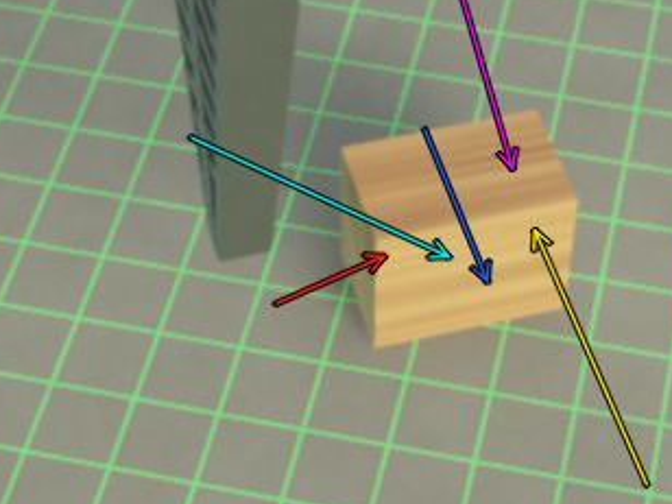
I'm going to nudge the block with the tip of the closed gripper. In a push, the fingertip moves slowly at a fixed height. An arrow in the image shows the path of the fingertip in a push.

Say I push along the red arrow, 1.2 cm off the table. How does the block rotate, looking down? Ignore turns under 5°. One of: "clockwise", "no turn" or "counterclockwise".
no turn
